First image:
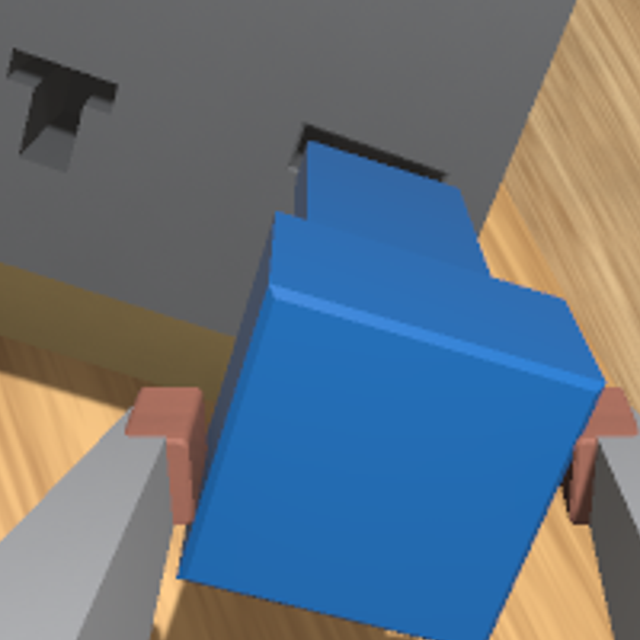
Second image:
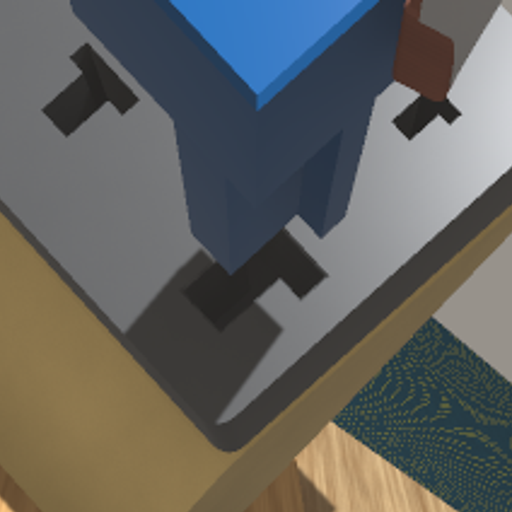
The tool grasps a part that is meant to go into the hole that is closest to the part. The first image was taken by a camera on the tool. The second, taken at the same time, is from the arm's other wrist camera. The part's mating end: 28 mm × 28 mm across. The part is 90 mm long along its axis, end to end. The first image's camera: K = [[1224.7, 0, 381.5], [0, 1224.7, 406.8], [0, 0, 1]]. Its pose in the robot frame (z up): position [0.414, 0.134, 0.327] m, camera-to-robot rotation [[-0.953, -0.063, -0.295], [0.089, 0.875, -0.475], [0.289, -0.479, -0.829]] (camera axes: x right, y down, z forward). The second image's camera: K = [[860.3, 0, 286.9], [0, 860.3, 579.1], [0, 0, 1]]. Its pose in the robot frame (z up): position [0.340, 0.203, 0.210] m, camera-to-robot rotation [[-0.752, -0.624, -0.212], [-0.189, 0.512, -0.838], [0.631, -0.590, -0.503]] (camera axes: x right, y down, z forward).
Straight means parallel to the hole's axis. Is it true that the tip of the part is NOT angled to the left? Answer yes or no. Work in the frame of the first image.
no
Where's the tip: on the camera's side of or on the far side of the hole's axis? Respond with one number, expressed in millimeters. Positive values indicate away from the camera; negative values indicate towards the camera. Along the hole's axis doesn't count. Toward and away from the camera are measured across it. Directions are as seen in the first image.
-5.2
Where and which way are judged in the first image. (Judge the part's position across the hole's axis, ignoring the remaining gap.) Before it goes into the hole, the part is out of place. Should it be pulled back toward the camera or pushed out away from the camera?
Pushed out
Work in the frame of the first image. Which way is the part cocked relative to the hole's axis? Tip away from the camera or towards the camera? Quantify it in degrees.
Away, 1°
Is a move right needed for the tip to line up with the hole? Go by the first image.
No
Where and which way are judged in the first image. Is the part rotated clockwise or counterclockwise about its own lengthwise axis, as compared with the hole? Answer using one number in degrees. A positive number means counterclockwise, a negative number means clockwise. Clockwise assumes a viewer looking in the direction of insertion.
1
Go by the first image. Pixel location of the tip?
[359, 237]
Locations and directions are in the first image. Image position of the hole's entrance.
[351, 218]
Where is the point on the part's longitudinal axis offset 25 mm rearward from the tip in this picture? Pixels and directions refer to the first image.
[364, 286]
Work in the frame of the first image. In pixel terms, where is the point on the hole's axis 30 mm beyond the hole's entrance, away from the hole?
[347, 272]
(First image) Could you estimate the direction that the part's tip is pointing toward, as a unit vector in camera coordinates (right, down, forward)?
[-0.05, -0.45, 0.89]
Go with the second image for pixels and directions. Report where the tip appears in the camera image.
[256, 212]
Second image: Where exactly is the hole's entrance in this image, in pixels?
[244, 272]
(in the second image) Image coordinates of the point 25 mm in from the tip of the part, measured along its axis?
[258, 154]
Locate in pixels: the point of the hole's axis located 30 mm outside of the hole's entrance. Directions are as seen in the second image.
[236, 218]
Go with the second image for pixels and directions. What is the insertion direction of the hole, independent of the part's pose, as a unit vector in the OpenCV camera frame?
[0.01, 0.03, 1.00]
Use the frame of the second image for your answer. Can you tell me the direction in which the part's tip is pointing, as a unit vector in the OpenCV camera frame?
[-0.04, 0.02, 1.00]
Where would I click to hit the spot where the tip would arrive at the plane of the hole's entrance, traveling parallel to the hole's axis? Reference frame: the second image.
[261, 258]
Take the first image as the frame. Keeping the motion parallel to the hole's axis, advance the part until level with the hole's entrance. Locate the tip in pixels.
[361, 193]
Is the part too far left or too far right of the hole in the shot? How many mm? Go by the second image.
Right, 4.7 mm
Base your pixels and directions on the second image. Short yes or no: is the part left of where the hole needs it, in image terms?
No
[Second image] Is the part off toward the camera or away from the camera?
away from the camera
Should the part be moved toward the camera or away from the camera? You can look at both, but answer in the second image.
toward the camera
